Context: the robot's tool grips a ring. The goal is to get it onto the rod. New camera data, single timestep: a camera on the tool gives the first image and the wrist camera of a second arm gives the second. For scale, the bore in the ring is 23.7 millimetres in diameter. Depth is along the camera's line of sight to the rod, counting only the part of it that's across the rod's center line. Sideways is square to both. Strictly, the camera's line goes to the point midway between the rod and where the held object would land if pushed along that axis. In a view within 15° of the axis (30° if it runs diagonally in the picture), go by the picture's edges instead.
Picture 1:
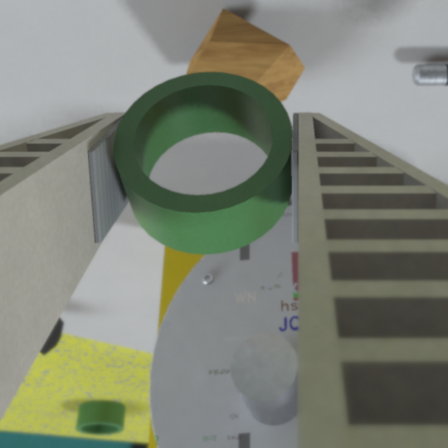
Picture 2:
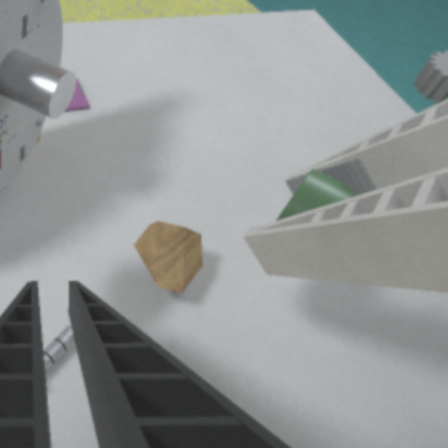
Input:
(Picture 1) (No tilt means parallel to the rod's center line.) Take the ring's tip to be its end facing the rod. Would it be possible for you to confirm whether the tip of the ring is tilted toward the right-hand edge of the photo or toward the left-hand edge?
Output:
It is tilted toward the left-hand edge.

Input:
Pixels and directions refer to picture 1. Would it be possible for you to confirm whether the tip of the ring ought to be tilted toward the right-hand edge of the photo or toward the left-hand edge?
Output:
It ought to be tilted toward the right-hand edge.

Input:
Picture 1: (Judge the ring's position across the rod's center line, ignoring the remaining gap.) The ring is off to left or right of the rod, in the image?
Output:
Right

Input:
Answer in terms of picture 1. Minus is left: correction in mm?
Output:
-3.4 mm

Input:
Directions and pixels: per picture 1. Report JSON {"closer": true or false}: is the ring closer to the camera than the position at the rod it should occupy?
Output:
{"closer": false}

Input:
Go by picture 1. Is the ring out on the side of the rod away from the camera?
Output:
Yes

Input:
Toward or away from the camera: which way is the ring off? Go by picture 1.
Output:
Away from the camera
